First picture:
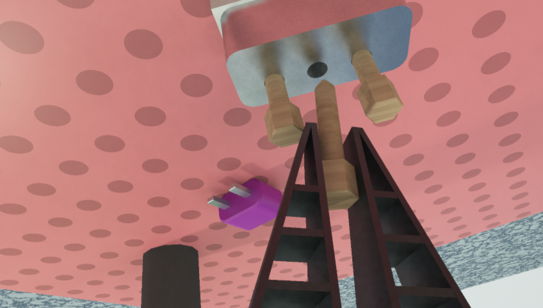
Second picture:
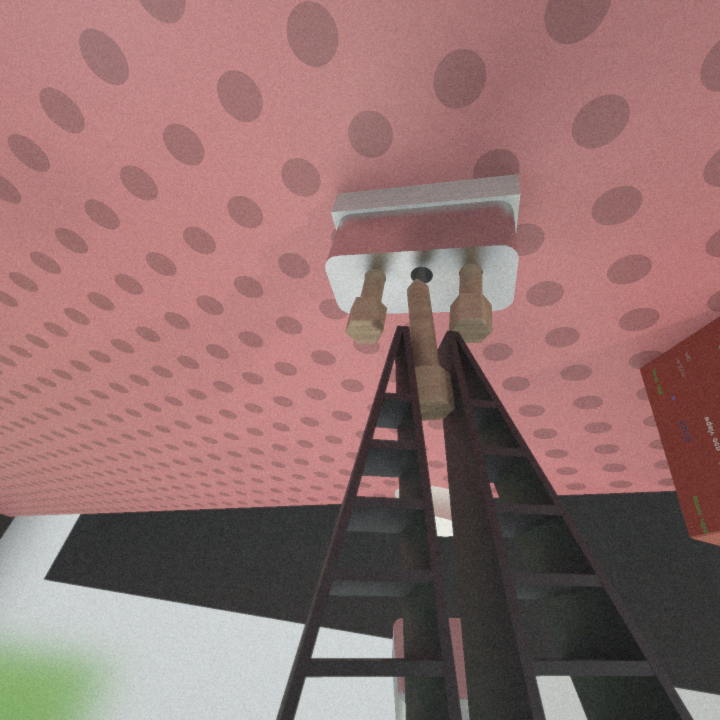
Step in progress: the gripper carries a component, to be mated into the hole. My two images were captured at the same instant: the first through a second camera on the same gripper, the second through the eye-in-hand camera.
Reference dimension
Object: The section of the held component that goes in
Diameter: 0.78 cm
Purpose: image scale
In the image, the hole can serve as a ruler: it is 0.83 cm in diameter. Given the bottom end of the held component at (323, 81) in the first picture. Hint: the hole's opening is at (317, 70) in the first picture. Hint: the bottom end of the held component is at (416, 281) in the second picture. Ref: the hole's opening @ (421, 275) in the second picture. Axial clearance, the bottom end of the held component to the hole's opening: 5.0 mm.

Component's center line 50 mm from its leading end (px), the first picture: (336, 193)
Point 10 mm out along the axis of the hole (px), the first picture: (323, 88)
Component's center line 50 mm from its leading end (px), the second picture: (430, 402)
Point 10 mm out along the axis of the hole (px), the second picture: (419, 294)
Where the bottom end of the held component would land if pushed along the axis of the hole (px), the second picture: (417, 272)
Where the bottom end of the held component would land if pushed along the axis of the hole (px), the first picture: (320, 72)
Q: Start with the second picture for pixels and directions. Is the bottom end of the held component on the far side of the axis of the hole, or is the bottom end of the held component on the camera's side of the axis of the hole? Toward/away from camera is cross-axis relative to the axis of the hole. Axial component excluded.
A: Camera's side
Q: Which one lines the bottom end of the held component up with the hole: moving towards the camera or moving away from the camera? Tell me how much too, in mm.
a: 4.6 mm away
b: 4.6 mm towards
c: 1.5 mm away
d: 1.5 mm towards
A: c
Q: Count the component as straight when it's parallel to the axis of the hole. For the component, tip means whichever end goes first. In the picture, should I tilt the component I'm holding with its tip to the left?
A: No
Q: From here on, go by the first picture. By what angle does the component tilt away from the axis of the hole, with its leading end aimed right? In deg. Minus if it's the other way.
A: 9
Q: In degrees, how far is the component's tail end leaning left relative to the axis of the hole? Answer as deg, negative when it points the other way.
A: 9
